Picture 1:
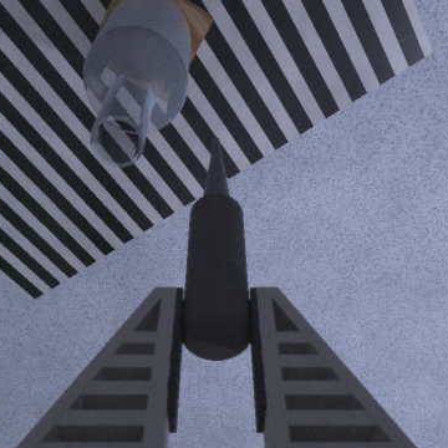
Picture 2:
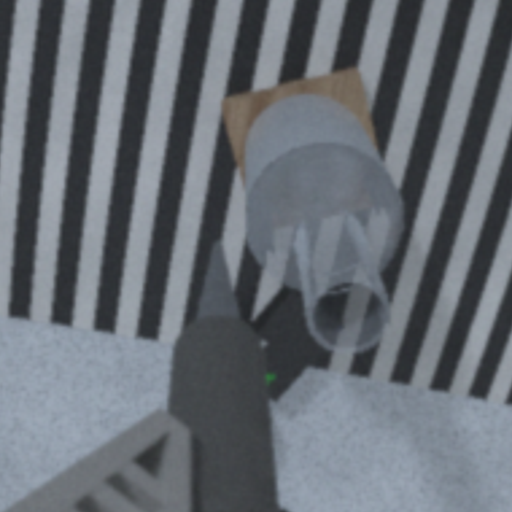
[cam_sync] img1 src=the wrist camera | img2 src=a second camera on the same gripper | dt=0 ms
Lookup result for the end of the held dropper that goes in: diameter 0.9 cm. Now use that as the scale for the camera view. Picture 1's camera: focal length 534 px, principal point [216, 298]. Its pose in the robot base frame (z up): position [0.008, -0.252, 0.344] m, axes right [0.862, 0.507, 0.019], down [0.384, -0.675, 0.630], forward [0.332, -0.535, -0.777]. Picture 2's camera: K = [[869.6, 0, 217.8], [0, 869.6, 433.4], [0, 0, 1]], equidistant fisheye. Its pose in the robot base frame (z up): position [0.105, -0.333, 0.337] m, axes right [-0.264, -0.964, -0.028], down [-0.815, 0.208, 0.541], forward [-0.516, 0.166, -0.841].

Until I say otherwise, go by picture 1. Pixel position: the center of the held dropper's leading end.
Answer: [216, 139]
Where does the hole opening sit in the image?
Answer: [117, 142]
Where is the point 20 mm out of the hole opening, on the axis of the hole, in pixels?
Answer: [109, 166]
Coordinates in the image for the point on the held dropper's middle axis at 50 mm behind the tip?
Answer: [216, 218]
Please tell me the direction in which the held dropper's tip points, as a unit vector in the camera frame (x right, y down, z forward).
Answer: [0.00, -0.65, 0.76]
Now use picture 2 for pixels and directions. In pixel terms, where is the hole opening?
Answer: [349, 315]
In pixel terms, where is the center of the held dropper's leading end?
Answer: [218, 245]
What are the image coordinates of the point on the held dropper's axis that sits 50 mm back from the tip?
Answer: [218, 359]
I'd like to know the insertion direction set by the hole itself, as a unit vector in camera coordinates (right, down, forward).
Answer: [0.03, -0.54, 0.84]
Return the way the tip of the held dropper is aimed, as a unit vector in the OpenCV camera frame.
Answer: [0.00, -0.54, 0.84]
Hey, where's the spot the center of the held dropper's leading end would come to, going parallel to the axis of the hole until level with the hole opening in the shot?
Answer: [219, 226]
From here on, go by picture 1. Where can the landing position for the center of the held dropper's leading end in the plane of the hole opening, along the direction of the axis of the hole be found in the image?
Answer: [215, 126]
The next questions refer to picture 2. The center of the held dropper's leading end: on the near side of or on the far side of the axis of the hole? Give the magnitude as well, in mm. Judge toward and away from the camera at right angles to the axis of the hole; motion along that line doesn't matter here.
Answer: Near side, 24.6 mm
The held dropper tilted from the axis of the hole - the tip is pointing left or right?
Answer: Left
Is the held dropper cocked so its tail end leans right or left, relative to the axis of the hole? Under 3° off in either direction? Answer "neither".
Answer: neither
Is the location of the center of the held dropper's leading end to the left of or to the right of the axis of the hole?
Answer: Left
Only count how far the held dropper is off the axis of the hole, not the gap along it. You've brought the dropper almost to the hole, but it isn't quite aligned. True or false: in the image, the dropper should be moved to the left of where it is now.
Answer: False
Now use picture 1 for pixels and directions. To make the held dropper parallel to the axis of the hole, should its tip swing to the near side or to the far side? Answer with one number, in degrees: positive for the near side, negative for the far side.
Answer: -1
